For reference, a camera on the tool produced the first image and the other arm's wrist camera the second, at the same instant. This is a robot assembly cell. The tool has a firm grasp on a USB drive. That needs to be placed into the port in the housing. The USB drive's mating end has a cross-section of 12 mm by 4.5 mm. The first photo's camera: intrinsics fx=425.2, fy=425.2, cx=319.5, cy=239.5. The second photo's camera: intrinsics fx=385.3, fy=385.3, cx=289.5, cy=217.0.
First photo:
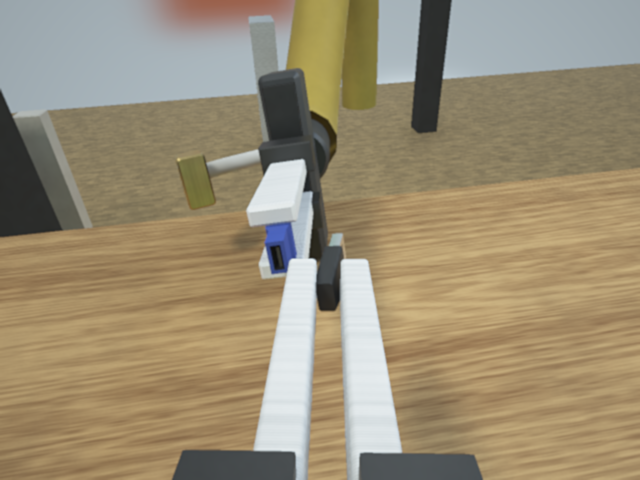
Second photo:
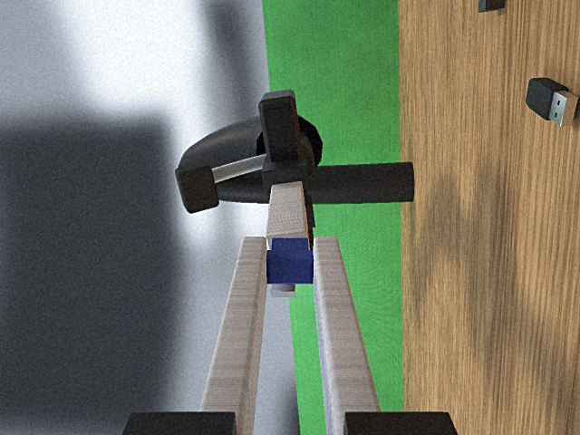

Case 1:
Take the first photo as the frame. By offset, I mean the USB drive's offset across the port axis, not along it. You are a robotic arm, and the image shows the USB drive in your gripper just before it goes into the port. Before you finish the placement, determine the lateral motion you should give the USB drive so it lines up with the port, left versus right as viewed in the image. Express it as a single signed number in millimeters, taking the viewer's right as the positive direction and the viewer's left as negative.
-27 mm
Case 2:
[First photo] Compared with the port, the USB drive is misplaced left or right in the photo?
Right
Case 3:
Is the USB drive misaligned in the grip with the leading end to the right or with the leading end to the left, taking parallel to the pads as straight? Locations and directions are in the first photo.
right
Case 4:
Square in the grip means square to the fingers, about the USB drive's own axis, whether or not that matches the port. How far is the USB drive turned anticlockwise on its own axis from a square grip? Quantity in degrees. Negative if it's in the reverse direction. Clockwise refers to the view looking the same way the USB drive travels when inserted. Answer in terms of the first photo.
8.2
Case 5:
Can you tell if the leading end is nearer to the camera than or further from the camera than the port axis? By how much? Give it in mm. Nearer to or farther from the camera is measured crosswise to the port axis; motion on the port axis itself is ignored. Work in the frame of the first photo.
11 mm nearer
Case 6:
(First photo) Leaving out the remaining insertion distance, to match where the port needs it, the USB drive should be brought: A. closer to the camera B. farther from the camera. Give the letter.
B
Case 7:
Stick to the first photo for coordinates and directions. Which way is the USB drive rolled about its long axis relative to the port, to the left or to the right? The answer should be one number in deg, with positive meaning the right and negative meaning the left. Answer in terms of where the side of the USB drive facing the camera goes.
0.4
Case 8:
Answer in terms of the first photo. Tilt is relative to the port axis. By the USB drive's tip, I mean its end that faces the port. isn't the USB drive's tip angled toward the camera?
yes
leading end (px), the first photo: [339, 245]
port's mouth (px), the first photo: [277, 257]
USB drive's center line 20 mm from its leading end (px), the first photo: [332, 270]
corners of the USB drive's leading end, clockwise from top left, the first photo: [332, 233], [342, 233], [346, 257], [336, 257]
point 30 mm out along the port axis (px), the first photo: [268, 292]
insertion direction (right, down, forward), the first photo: [0.02, -0.41, 0.91]
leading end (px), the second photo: [282, 294]
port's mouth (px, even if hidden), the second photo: [290, 246]
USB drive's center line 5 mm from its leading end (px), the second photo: [283, 287]
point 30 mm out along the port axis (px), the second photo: [290, 219]
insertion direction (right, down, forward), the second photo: [0.00, 0.40, -0.92]
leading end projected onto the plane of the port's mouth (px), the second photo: [282, 297]
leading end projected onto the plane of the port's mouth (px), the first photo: [339, 242]
